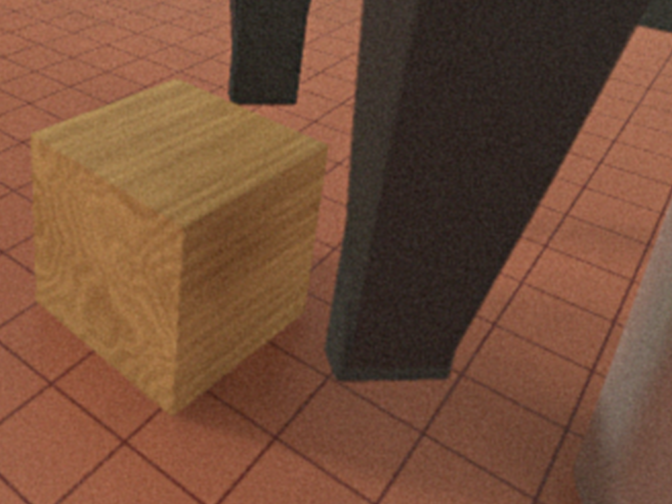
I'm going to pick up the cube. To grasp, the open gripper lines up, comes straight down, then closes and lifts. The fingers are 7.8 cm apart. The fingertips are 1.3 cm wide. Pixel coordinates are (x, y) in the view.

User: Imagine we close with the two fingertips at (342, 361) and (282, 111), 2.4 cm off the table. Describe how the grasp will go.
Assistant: A finger catches its edge, and pushes it aside.
